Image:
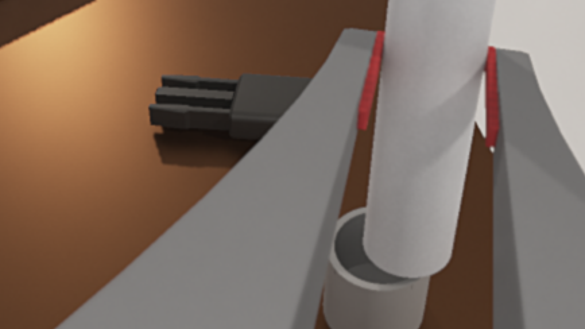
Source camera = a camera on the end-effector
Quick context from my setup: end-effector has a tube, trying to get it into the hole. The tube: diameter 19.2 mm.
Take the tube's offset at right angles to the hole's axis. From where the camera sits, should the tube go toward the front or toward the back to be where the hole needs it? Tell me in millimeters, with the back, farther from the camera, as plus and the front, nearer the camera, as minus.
+1 mm
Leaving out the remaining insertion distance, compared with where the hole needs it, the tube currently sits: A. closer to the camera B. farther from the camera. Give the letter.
A
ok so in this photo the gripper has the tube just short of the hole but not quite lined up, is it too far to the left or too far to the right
too far to the right
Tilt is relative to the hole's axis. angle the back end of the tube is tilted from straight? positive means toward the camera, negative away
-5.4°
